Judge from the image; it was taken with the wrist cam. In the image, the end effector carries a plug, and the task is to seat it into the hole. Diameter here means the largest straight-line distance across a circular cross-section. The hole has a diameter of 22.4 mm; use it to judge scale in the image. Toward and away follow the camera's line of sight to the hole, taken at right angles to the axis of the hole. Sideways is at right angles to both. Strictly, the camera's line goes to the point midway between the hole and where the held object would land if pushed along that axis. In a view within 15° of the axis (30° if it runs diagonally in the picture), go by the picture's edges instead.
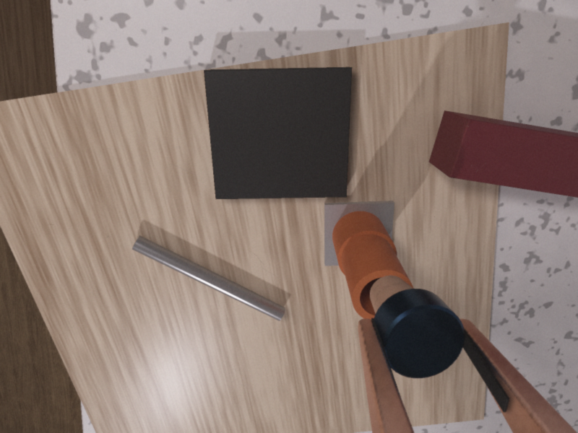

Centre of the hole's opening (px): (383, 297)
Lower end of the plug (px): (388, 293)
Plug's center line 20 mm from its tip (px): (404, 315)
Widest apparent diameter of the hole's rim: 47 px
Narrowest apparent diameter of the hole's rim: 38 px
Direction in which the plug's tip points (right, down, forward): [-0.08, -0.27, 0.96]
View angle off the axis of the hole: 36°
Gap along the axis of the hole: 8.8 mm
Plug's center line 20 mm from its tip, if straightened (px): (400, 320)
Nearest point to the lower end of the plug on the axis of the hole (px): (387, 307)
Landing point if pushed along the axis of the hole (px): (384, 282)
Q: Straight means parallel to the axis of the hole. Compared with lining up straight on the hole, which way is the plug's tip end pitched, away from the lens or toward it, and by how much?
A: Away from the lens, 4°
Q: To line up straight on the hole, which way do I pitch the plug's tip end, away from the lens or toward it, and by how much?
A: Toward the lens, 4°
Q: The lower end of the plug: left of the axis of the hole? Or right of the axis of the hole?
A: Right
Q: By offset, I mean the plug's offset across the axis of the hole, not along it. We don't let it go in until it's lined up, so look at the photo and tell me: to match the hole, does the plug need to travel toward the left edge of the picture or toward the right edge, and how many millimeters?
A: Toward the left edge, 3.1 mm
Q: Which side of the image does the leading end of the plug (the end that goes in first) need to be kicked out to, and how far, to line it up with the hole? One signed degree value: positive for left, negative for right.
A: -7°
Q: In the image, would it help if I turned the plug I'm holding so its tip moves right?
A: Yes
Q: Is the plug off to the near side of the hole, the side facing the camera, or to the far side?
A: near
